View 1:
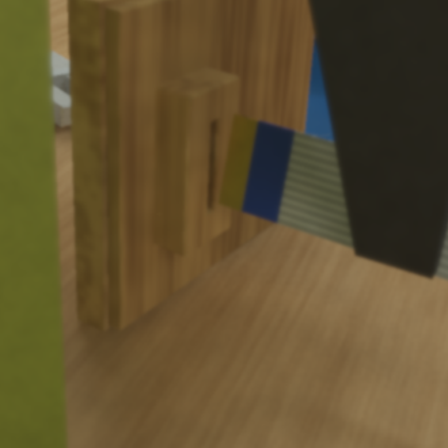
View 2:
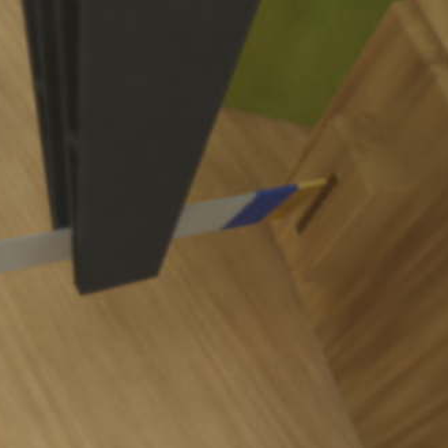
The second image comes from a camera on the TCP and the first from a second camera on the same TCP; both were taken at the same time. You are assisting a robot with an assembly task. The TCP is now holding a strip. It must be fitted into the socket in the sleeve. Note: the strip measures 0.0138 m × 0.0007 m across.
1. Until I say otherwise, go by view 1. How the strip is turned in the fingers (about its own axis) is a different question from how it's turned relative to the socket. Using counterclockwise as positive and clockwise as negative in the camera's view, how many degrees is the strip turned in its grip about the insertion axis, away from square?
-29°
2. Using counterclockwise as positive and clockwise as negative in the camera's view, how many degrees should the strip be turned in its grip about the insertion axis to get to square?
+29°
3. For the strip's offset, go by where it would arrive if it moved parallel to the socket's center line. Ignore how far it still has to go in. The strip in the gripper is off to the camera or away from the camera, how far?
To the camera, 1.0 mm.
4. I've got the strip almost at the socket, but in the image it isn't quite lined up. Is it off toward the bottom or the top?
top
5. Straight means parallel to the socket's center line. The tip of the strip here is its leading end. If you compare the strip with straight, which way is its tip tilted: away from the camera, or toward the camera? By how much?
Toward the camera, 3 degrees
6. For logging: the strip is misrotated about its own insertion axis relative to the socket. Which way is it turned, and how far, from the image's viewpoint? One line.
clockwise 12 degrees
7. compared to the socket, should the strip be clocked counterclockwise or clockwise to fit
counterclockwise
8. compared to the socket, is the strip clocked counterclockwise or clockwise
clockwise
